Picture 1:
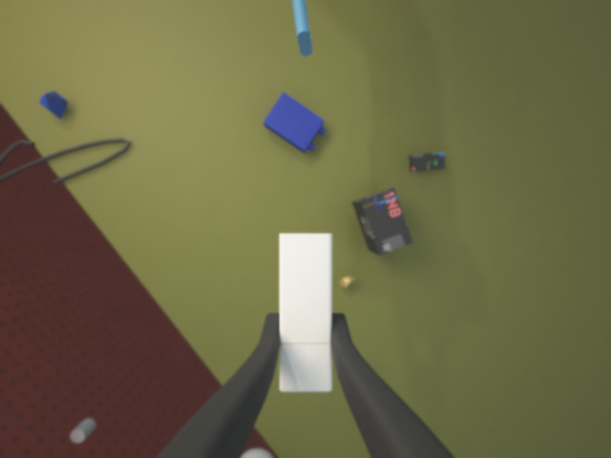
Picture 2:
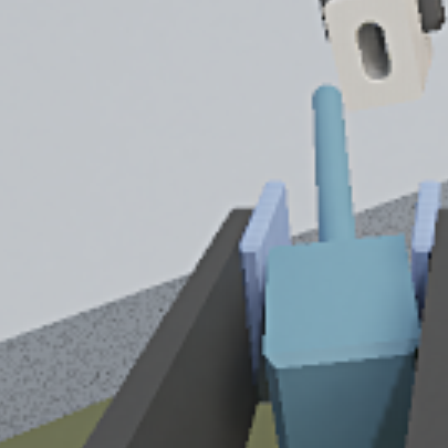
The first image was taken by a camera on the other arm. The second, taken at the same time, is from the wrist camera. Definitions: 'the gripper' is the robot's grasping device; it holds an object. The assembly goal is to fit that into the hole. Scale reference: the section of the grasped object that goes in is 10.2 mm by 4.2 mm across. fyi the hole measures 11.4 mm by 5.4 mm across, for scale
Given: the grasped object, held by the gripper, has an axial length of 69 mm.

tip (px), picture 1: [305, 44]
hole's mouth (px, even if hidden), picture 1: [305, 234]
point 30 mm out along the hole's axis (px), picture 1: [305, 145]
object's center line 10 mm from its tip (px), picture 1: [301, 20]
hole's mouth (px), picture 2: [373, 52]
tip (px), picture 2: [329, 117]
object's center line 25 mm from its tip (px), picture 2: [335, 197]
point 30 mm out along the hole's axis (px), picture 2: [356, 83]
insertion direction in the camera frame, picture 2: [-0.01, -0.33, 0.94]
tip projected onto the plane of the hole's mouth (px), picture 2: [372, 42]
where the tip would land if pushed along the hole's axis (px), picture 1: [305, 234]
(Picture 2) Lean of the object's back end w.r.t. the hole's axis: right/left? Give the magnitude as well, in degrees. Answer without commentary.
9° right
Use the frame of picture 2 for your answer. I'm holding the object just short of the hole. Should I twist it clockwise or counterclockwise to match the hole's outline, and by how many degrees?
Counterclockwise, 8 degrees.
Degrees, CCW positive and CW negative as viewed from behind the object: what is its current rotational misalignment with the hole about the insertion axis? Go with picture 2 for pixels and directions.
-8°
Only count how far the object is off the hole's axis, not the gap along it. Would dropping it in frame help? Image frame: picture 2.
Yes
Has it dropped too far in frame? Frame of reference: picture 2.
No
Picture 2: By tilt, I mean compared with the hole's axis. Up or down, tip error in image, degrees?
Up 10°
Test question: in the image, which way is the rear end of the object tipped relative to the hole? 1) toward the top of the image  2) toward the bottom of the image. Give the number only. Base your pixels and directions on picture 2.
2
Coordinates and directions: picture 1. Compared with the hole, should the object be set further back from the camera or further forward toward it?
Further back
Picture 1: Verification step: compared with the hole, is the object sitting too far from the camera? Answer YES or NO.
NO
